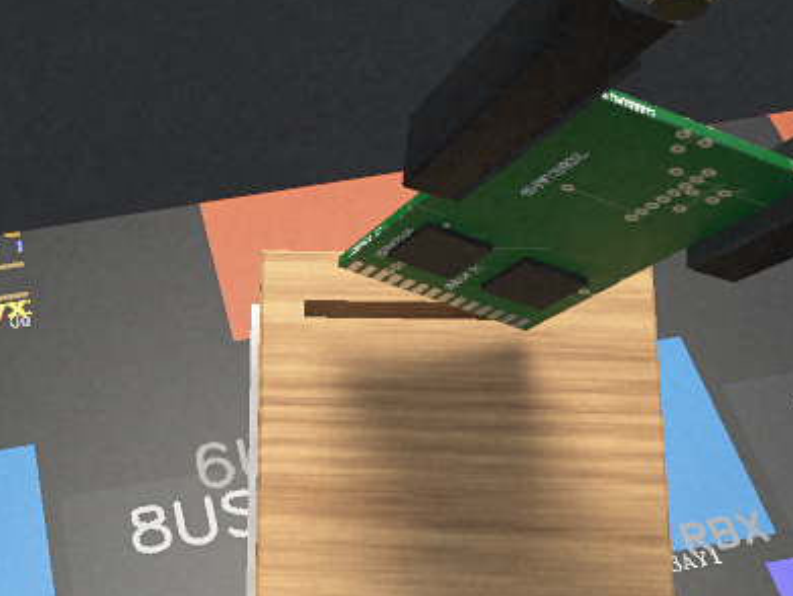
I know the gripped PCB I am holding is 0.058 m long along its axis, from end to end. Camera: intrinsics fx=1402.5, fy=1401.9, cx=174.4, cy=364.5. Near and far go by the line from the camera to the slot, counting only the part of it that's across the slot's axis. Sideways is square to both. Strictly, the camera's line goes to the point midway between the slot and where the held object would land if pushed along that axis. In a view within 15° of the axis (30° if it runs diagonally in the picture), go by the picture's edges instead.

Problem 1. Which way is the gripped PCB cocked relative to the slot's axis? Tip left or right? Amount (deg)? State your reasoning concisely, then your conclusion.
Tip at (433, 294)
50 mm back along its center line: (645, 158)
If it were straight, that would be at (491, 140)
The difference has a component of 153.6 px right
At about 9.46 px/mm, that's 153.6 / 9.46 = 16.2 mm
Its back end leans asin(16.2 / 50) = 19° that way, so its tip points left
Final answer: 19 degrees left

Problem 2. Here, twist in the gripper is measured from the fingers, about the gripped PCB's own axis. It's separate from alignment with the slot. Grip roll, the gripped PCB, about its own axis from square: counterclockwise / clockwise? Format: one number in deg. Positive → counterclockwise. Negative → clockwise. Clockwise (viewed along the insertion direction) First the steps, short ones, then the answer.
Across its tip, its midline runs from (337, 261) to (525, 326)
Square in the fingers, that would run from (336, 268) to (526, 319)
So it's rolled about 4° clockwise
Final answer: -4

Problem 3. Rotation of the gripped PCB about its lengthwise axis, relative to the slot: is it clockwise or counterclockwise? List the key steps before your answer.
Across its tip, its midline runs from (337, 261) to (525, 326)
Matched to the slot, that would run from (335, 281) to (527, 307)
So it's rolled about 11° clockwise
Final answer: clockwise

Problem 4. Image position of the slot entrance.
(409, 310)

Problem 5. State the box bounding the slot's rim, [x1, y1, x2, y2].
[303, 299, 517, 320]

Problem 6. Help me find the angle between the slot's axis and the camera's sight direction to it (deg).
20

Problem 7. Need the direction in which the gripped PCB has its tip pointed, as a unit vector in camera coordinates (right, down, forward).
[-0.29, 0.25, 0.92]

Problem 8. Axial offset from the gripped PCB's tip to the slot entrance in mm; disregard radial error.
7.4 mm

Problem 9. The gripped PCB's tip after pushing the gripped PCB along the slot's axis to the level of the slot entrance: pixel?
(427, 311)

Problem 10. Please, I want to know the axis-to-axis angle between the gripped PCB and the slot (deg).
20
